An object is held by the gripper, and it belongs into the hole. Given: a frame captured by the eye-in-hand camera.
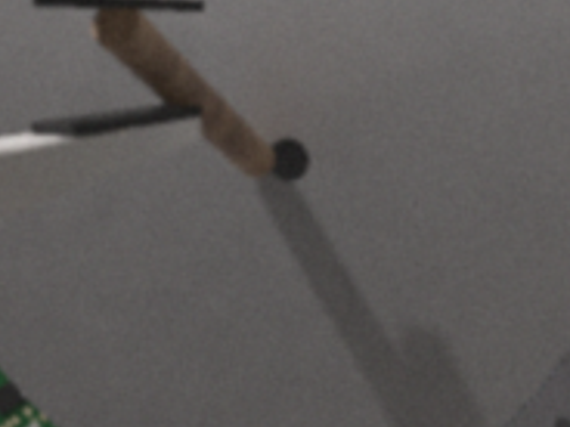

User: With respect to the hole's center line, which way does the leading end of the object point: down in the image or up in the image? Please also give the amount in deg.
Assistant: 21° down
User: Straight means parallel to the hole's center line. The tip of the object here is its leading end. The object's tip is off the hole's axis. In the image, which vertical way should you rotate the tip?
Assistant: Up
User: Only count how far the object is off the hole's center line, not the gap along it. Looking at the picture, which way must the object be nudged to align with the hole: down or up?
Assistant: Down
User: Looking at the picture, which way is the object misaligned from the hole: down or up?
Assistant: Up
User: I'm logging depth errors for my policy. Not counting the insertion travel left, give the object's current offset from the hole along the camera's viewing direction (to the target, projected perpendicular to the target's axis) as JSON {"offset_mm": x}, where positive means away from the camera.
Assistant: {"offset_mm": 4.4}
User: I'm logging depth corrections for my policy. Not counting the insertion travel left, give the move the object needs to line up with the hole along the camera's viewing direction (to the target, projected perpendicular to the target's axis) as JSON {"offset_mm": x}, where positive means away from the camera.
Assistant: {"offset_mm": -4.4}
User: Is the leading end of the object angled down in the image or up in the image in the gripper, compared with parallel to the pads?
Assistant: Down
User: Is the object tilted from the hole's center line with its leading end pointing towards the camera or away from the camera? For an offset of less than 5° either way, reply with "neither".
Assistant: Away
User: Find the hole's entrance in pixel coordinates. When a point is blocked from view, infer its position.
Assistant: [288, 159]
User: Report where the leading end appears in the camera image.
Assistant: [256, 159]
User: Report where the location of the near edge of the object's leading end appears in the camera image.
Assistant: [274, 154]
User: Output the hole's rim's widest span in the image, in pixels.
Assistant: 45
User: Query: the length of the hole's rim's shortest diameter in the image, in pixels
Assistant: 42
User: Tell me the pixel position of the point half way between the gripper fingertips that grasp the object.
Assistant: [184, 58]
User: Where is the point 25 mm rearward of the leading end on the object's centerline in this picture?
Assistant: [208, 113]
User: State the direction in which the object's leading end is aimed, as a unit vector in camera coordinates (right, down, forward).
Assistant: [0.28, 0.38, 0.88]
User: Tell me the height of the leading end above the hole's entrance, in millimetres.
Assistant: 3.4
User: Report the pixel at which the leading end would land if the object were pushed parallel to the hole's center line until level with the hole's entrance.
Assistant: [262, 157]
